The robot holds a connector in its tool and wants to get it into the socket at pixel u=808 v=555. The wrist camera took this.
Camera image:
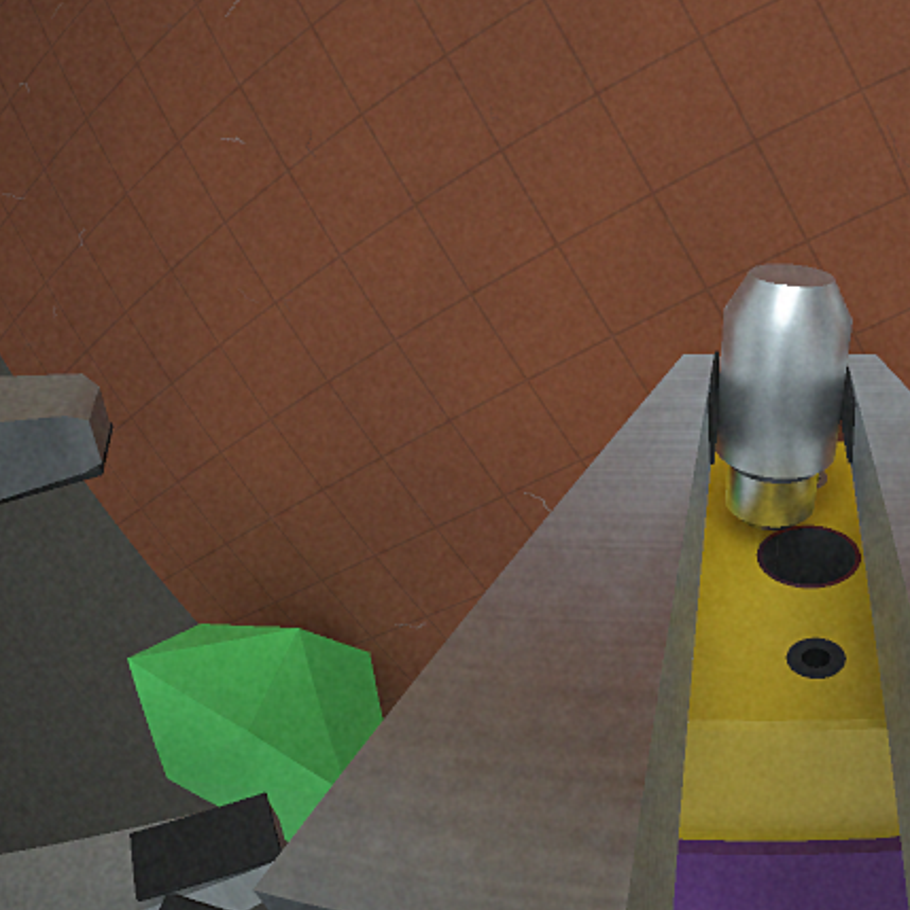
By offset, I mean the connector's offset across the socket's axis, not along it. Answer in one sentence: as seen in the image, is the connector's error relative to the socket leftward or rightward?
Its error is leftward.

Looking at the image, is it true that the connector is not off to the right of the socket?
Yes

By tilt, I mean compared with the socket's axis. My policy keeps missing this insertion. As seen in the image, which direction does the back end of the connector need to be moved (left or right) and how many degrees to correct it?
Left, 4.6 degrees

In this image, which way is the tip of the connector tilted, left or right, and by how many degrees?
Left, 4.6 degrees

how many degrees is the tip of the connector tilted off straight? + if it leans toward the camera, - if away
+3.1°

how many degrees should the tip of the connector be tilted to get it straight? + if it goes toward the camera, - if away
-3.1°

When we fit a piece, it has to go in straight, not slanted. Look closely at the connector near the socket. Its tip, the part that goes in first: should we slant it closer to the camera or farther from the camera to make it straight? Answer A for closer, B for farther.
B

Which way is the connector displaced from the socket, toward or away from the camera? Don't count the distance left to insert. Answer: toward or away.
away
